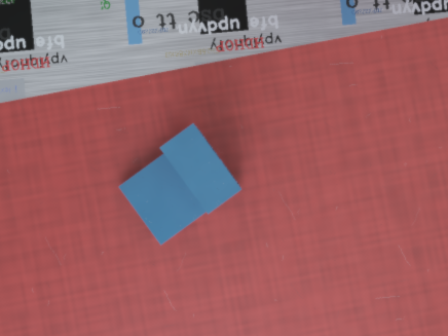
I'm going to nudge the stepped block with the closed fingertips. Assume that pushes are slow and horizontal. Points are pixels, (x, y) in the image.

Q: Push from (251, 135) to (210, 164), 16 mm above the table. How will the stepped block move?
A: It slides along with almost no turn.
